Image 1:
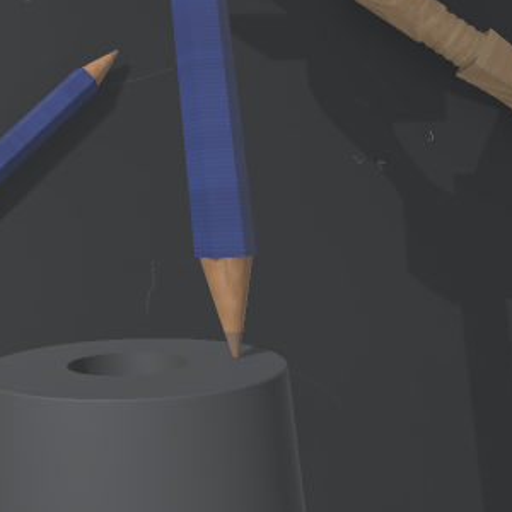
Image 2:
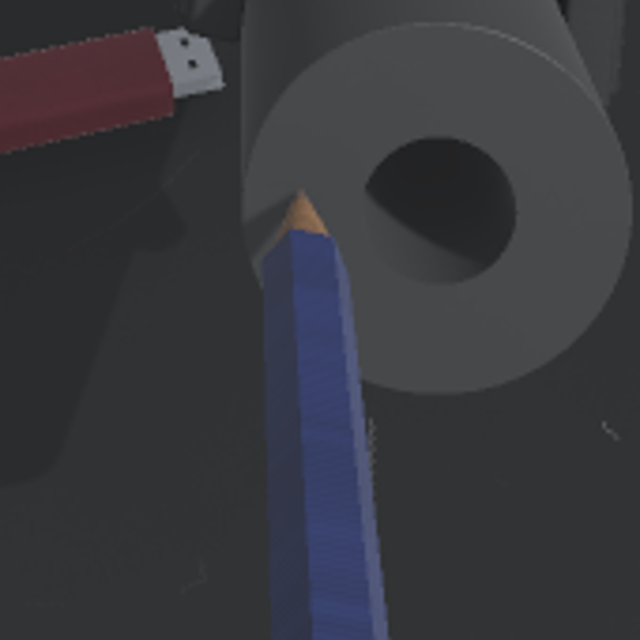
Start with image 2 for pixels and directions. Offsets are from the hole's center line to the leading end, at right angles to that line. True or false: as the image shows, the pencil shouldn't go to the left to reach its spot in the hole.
True

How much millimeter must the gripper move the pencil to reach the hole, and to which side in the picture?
12.7 mm to the right

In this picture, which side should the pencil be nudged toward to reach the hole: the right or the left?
It should be nudged toward the right.

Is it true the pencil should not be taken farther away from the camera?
No
